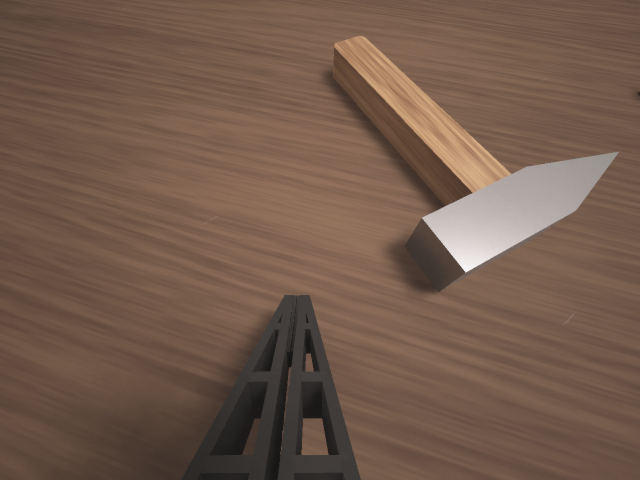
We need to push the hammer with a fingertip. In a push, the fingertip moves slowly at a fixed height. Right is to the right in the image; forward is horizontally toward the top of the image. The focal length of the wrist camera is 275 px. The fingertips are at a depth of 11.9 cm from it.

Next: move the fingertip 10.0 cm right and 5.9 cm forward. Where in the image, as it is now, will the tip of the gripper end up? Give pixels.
(489, 191)

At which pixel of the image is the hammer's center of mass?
(492, 208)

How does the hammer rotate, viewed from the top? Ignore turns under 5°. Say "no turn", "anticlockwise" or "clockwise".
clockwise

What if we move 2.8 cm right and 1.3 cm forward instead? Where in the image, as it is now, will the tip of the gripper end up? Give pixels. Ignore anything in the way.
(360, 274)

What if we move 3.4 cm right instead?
(375, 302)

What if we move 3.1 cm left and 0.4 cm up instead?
(223, 300)
